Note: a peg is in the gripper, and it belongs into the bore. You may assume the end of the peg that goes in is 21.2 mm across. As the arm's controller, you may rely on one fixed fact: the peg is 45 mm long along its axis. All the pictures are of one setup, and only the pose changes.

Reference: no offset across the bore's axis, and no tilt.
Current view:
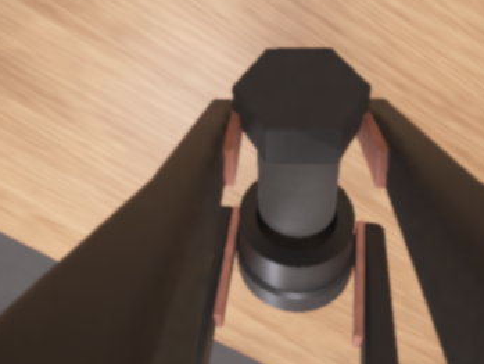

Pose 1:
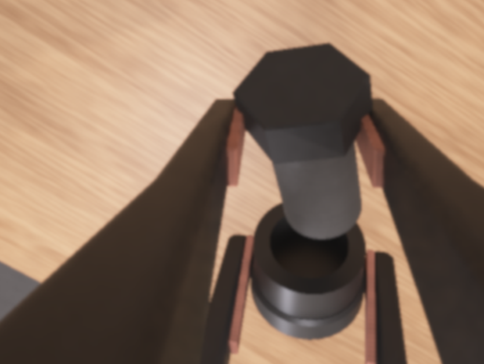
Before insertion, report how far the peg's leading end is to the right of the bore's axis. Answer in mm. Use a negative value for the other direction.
3.1
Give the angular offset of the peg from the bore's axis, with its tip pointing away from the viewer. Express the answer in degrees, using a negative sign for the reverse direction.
2
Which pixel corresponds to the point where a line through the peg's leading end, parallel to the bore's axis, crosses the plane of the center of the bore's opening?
(319, 242)
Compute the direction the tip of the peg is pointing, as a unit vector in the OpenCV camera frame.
[0.21, 0.75, 0.62]

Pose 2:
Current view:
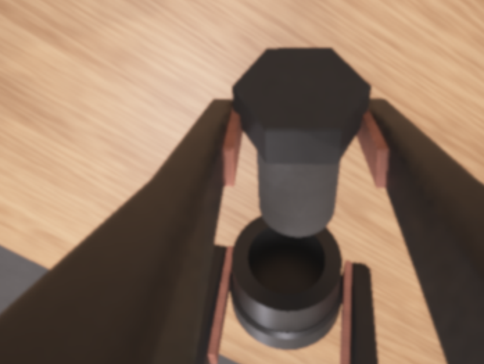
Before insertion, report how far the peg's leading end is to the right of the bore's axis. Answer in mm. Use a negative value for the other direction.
2.5
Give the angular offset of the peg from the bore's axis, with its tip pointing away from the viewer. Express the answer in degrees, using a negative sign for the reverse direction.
0
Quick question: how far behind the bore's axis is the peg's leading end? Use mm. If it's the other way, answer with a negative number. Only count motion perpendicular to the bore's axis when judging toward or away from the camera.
4.0
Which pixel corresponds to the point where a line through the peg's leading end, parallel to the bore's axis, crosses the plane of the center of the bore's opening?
(295, 245)
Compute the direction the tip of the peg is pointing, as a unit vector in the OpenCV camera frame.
[0.05, 0.73, 0.68]

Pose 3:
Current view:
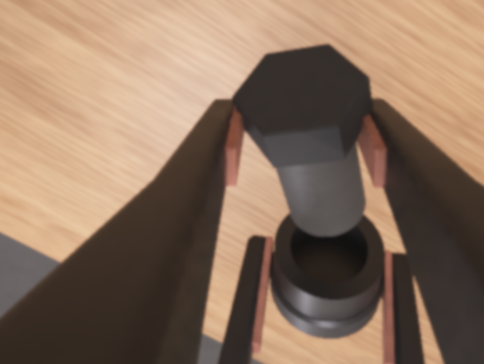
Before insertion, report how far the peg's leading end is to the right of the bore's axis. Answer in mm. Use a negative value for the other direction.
-2.0
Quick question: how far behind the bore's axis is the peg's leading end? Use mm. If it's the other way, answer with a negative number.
0.5
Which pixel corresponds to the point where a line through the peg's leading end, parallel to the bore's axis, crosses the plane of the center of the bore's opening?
(322, 244)
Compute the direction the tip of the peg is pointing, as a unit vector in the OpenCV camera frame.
[0.25, 0.72, 0.65]

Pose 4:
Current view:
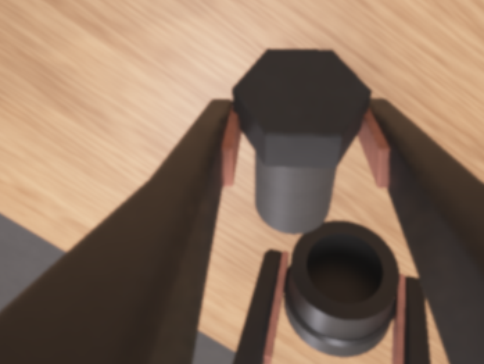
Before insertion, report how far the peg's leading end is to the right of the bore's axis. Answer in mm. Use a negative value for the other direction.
-17.6
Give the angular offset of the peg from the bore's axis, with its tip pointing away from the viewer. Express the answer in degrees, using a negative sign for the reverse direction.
2
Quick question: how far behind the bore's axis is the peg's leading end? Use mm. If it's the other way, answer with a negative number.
0.9
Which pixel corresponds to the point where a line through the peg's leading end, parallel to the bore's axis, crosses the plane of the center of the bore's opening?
(288, 252)
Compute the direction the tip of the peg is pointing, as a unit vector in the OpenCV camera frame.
[0.03, 0.71, 0.71]

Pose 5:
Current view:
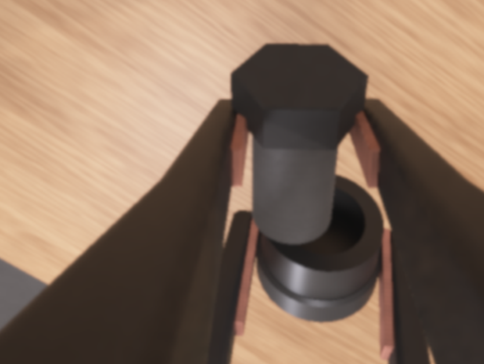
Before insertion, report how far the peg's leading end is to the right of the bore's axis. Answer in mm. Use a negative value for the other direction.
-8.6
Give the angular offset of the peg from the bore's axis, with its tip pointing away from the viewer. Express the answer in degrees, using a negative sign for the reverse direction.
-6
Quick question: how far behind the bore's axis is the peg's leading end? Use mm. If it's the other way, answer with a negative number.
-2.1
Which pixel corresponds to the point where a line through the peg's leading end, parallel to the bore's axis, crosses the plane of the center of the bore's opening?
(290, 218)
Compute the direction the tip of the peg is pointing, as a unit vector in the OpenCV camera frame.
[0.01, 0.83, 0.55]

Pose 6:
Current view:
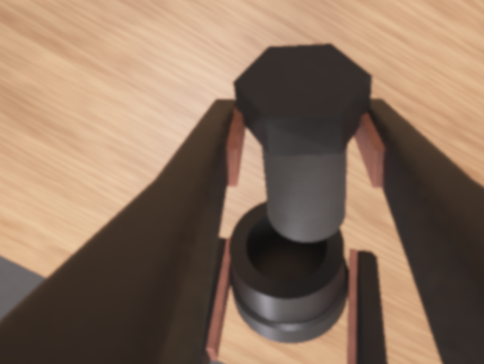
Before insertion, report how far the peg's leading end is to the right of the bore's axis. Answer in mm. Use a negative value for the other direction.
6.2
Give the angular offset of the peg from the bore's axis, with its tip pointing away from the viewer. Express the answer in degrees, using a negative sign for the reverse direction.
-4
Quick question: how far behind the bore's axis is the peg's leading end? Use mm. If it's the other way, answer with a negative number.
2.0
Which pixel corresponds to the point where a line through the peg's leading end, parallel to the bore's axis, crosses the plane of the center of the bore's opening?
(307, 237)
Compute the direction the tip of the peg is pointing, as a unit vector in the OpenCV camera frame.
[0.10, 0.80, 0.60]

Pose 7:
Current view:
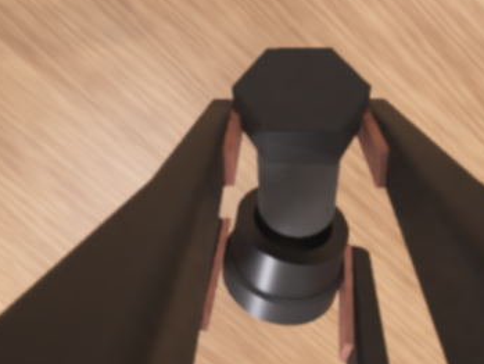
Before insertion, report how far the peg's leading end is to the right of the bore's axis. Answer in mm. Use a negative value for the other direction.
-0.1
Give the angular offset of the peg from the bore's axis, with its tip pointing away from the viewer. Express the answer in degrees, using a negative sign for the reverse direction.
15
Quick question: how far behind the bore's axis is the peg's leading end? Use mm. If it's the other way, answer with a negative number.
-2.8
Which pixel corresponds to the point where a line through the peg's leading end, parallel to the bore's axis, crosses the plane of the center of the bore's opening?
(290, 226)
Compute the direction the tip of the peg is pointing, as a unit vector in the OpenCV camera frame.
[0.05, 0.73, 0.68]
